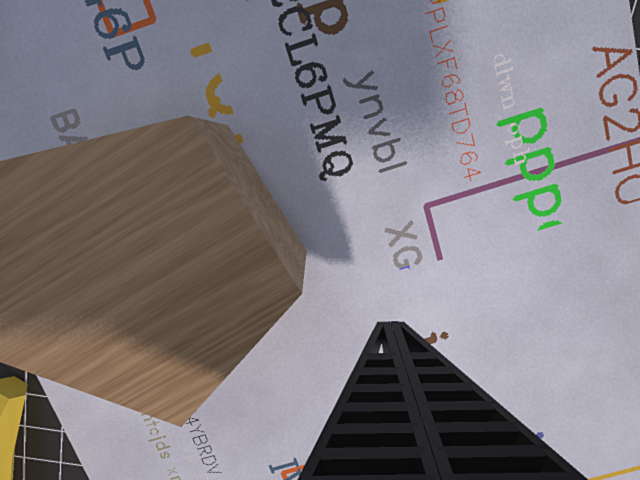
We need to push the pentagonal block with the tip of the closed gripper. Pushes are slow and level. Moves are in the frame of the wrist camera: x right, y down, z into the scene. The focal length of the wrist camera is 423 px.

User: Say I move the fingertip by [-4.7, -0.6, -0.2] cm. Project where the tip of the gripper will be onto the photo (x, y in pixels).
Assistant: [217, 307]

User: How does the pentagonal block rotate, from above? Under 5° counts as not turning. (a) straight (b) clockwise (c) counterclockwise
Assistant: b
